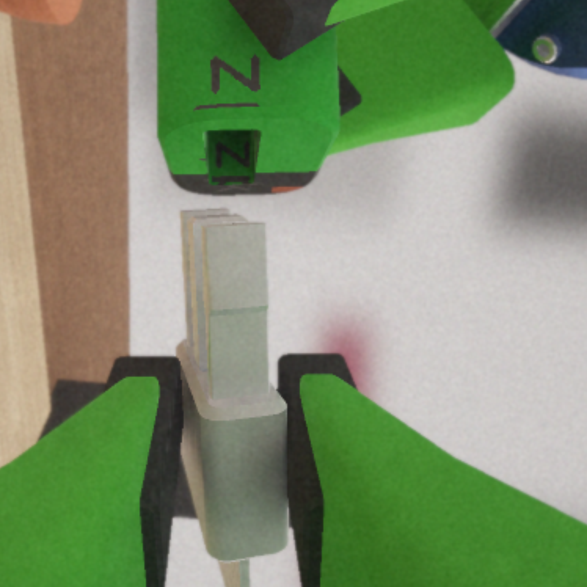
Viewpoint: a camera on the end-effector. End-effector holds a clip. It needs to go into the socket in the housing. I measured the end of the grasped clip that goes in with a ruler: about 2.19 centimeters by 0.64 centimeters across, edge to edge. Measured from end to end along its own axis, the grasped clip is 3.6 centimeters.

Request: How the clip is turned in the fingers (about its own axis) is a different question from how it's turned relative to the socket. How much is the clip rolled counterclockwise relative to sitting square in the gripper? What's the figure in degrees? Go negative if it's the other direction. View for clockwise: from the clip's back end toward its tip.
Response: -11.6

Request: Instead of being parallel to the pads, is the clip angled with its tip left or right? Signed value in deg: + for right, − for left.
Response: -1.0

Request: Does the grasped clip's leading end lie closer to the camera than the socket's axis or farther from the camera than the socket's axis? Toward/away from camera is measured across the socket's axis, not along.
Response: closer

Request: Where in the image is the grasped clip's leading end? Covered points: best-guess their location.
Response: [217, 216]

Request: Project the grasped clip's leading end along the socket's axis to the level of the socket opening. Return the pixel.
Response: [215, 133]

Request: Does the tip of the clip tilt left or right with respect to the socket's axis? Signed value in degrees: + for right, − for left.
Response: -1.0

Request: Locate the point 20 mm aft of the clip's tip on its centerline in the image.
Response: [223, 377]

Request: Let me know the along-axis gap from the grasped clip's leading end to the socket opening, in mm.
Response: 10

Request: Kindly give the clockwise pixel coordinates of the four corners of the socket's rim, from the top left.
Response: [202, 130], [262, 128], [253, 184], [208, 185]

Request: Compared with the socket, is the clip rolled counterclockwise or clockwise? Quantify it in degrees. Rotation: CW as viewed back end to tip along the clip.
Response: 11.4° clockwise

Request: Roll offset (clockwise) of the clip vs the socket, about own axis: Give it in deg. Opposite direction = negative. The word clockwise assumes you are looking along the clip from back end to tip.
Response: 11.4

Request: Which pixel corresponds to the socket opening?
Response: [231, 161]

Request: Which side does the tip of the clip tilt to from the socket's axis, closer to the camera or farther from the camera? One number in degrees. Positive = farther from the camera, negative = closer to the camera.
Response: -19.2

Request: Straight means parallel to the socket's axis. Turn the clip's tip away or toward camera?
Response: away
